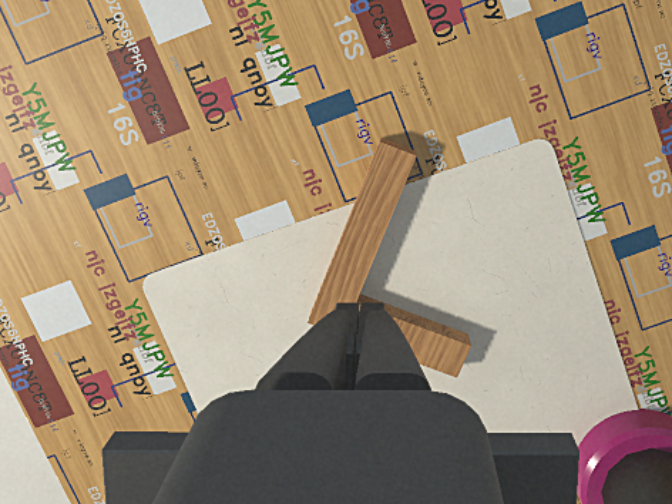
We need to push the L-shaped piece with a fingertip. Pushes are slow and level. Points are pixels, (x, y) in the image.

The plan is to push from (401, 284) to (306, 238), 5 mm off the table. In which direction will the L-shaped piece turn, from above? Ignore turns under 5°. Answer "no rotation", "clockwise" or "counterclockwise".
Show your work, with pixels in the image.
In the image, it goes mostly left.
The center of mass is at (379, 275).
The push's line passes through the center of mass.
Pushing left, through the center of mass, slides it with almost no turn.
Answer: no rotation
